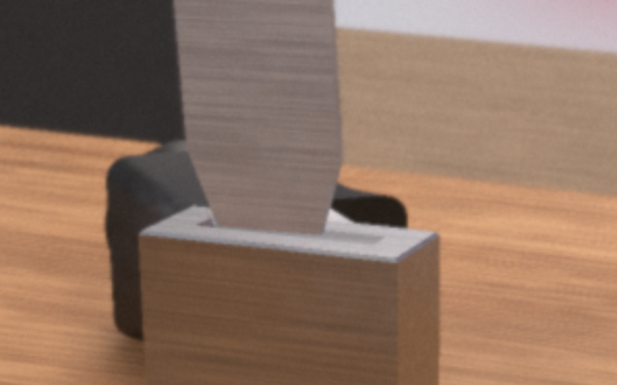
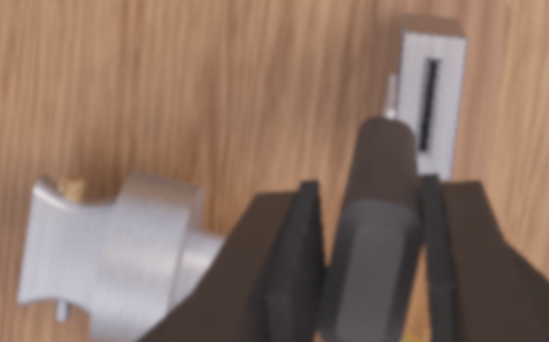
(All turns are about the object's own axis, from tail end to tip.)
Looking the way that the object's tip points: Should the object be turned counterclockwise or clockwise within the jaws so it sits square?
Counterclockwise

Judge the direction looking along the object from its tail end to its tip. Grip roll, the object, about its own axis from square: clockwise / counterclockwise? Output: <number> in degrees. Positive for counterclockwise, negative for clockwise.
-15
